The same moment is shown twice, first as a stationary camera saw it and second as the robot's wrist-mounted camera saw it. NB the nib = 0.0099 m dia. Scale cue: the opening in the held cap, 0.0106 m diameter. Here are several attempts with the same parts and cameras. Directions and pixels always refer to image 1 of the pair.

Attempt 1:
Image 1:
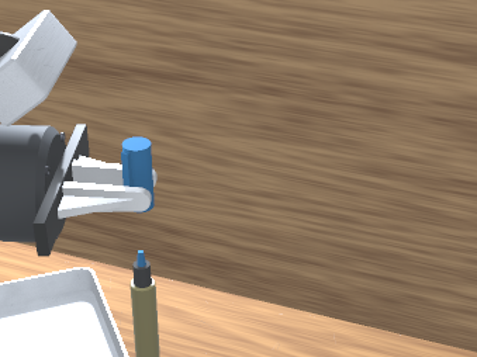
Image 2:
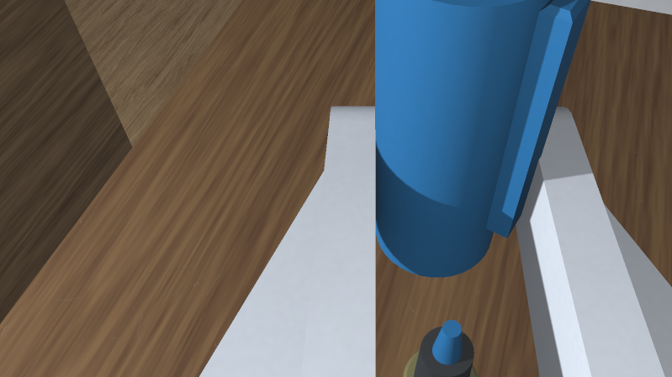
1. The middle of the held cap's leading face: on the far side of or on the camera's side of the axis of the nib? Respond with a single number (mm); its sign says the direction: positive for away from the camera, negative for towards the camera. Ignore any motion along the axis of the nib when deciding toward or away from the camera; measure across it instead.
4.5
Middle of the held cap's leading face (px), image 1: (140, 205)
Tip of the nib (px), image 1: (140, 251)
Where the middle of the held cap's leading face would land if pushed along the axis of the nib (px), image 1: (143, 246)
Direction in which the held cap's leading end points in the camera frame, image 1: [0.00, 0.81, 0.58]

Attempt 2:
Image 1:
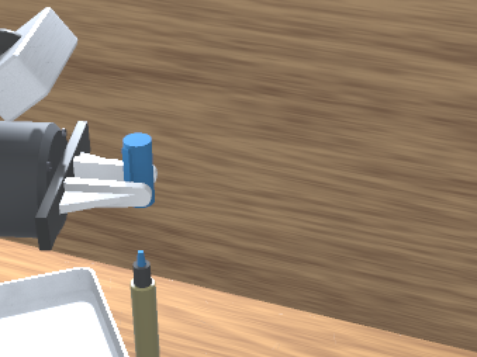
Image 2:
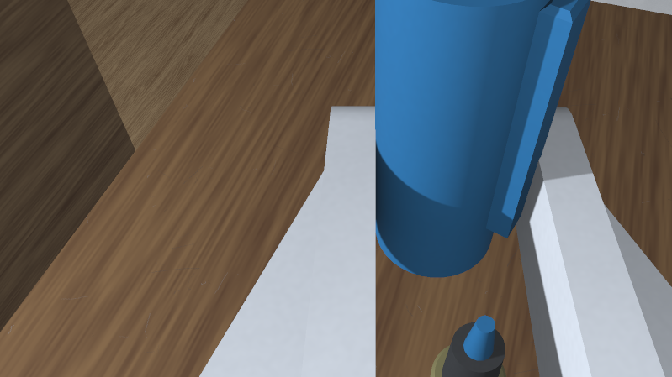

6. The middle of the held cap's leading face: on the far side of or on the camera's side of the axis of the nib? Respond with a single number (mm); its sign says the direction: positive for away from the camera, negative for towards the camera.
9.8
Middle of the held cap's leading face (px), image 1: (141, 201)
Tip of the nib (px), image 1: (140, 251)
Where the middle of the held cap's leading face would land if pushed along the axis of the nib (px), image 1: (144, 240)
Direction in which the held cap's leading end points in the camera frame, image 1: [0.00, 0.82, 0.58]

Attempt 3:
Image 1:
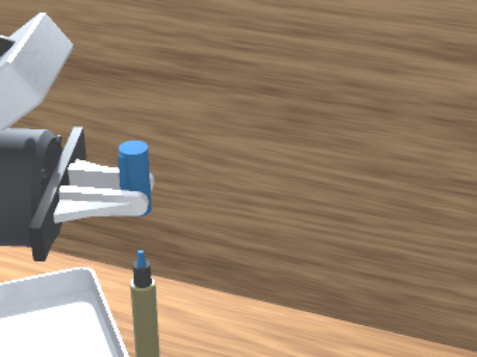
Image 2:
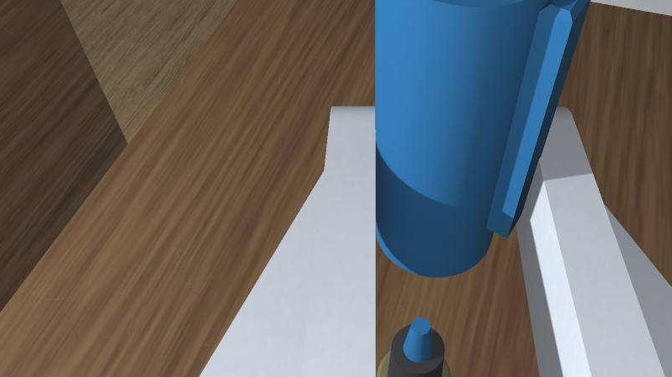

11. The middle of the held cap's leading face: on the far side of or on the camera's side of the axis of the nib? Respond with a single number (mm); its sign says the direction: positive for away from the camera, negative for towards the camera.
0.0
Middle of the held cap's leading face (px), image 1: (137, 209)
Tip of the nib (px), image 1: (140, 251)
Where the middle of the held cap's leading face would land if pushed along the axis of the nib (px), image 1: (140, 251)
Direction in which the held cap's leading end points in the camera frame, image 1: [0.00, 0.81, 0.58]

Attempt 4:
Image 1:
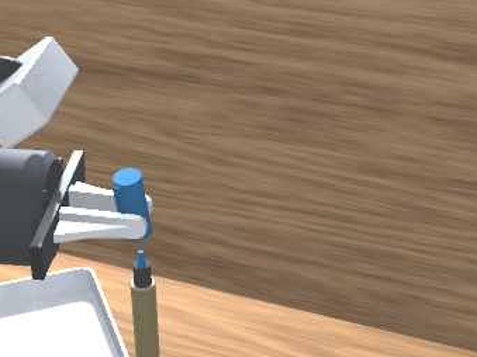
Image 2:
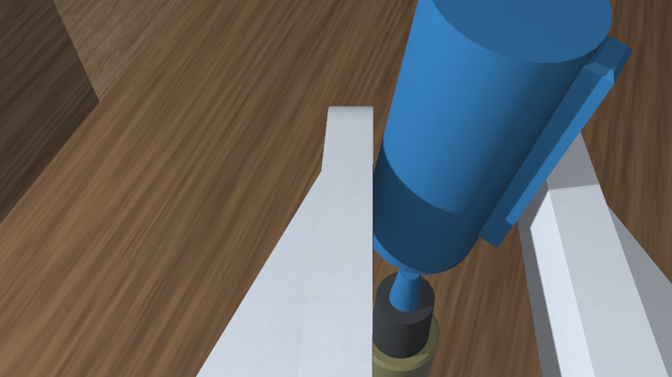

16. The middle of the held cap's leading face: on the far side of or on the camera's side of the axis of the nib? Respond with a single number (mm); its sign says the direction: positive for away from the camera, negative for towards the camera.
-0.1
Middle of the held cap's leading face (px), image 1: (138, 232)
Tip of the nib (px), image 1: (140, 251)
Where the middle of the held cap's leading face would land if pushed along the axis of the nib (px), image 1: (140, 251)
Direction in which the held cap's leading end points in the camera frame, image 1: [0.09, 0.75, 0.66]

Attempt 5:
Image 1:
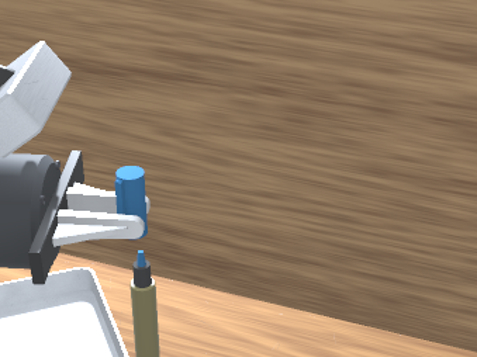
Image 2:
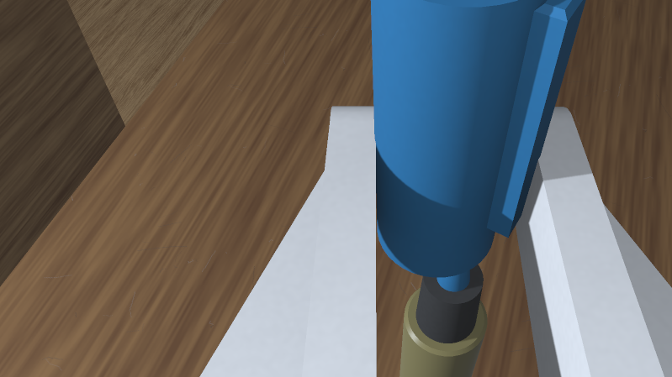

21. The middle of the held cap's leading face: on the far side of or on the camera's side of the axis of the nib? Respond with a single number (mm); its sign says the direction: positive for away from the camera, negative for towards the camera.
4.8
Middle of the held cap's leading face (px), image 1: (134, 232)
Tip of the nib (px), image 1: (140, 251)
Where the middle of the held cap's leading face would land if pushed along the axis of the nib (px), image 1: (135, 246)
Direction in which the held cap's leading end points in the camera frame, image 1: [0.00, 0.82, 0.57]

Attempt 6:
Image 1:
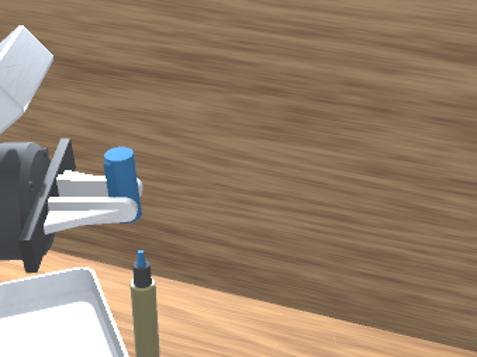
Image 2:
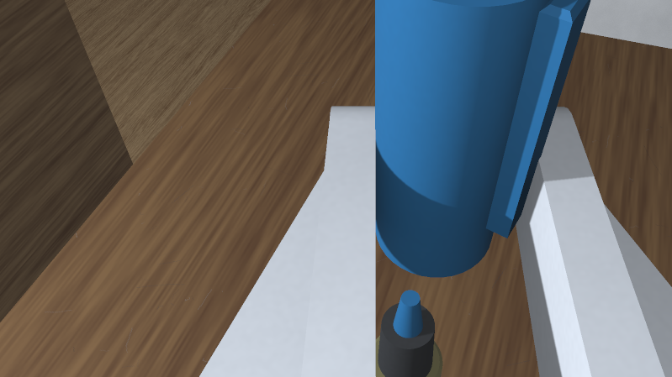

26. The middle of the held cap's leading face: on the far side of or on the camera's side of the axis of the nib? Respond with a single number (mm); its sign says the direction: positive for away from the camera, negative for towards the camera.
-0.6
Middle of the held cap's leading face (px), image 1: (128, 215)
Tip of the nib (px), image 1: (140, 251)
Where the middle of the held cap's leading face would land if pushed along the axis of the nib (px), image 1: (131, 253)
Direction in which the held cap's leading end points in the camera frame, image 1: [0.06, 0.82, 0.58]
